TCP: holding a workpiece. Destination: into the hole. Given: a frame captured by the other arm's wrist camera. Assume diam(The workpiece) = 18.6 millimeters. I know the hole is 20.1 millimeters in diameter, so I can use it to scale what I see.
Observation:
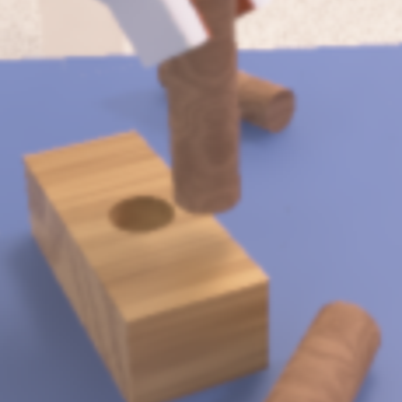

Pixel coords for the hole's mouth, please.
(141, 213)

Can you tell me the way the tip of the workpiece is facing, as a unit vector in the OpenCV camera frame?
[0.07, 0.90, 0.43]

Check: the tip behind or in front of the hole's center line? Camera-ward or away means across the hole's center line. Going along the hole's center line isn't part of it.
in front

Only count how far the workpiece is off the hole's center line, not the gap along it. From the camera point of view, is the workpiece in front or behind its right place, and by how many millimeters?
In front, 13.1 mm

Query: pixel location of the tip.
(206, 196)

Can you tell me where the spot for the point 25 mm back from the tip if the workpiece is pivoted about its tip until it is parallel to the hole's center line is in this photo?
(205, 115)

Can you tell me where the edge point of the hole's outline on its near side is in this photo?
(141, 232)

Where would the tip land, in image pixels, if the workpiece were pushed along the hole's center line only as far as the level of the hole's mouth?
(207, 236)

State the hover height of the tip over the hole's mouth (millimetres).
12.9 mm

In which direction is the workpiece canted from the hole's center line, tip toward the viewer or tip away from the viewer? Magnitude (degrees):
0 degrees
